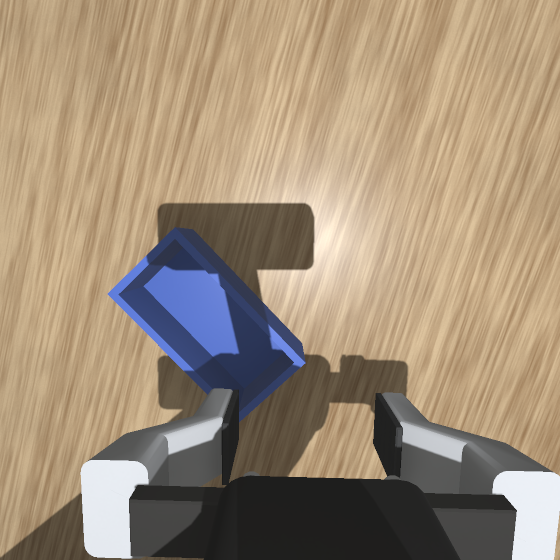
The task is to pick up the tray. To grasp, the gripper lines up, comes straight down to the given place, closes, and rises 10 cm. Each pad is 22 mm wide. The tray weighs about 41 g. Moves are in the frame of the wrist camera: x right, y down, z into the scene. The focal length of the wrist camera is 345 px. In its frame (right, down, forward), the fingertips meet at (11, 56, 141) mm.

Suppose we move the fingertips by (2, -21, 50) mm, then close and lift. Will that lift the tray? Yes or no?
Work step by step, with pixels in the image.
Open fingertips: (253, 341) and (353, 343)
Their height above the table: 16 mm
Way in: clear.
The fingers overlap it by 18 mm from their tips.
Width at the pads: 17 mm
Once gripped, the pads press on it about 20° from head-on.
Weight: about 41 g
Center of mass: (215, 319), 43 mm horizontally from the middle of where it's gripped
The pads can hold that.
Answer: Yes
